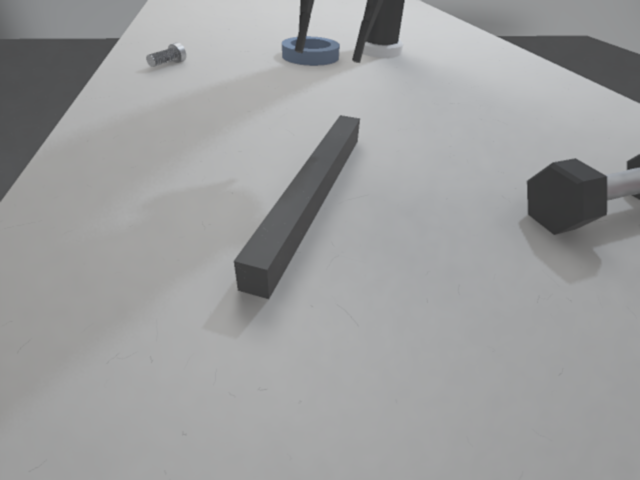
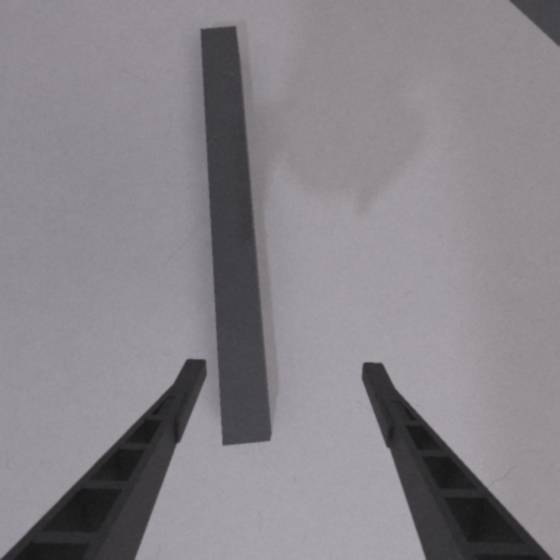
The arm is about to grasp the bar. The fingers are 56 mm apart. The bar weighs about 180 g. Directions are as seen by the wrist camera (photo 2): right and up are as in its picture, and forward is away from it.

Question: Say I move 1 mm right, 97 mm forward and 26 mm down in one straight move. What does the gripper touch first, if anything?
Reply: The bar

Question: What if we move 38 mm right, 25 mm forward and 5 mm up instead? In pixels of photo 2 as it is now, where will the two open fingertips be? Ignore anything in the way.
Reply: (305, 343) and (437, 345)

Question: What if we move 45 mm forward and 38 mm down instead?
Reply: (224, 426) and (341, 428)

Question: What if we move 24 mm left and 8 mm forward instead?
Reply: (148, 363) and (295, 366)
